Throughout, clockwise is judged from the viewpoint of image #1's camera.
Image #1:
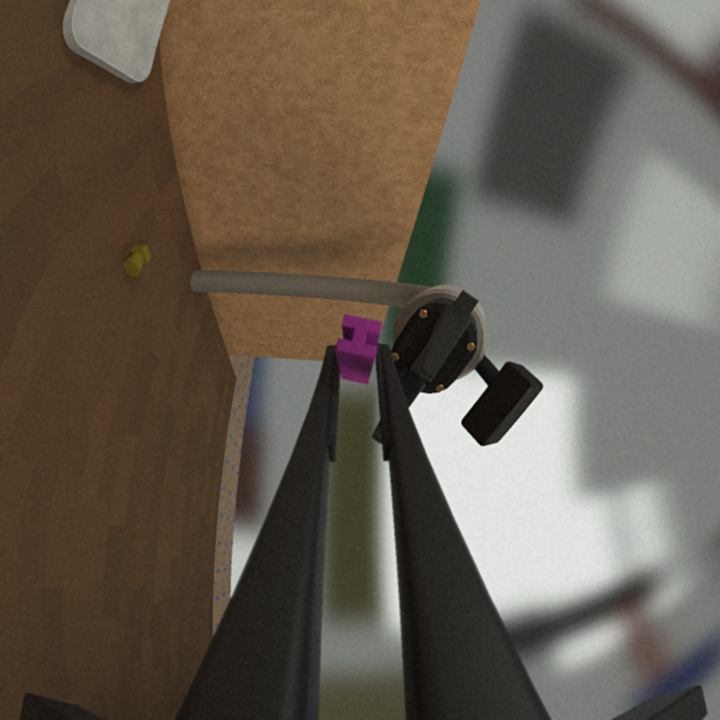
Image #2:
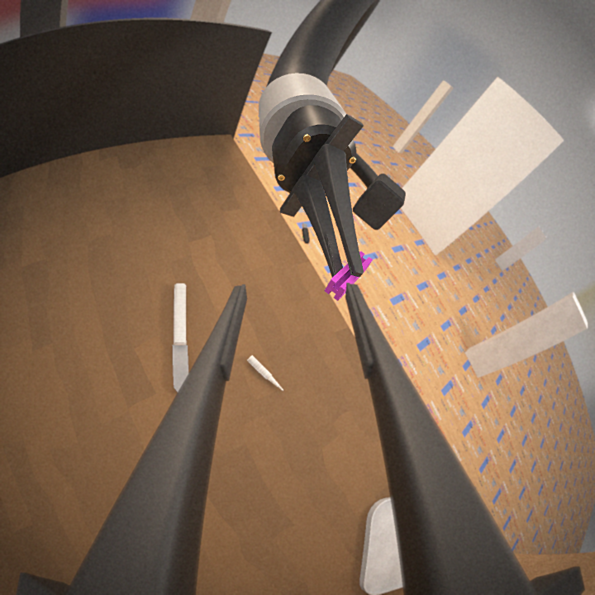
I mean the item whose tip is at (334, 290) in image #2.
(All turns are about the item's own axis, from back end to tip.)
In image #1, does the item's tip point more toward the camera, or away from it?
away
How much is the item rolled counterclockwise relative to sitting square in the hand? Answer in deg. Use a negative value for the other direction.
-13
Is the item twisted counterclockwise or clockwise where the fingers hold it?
clockwise
